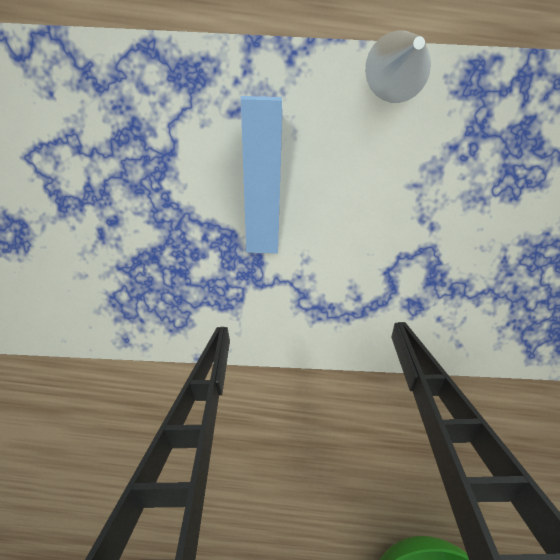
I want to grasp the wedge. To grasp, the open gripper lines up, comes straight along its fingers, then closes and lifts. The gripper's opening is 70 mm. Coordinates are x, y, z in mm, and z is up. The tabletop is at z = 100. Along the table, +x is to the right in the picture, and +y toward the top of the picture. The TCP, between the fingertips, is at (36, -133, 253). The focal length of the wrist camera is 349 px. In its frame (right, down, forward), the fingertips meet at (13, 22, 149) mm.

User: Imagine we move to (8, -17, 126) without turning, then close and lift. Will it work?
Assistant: Yes

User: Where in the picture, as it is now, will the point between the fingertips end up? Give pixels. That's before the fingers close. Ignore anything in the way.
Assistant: (260, 113)
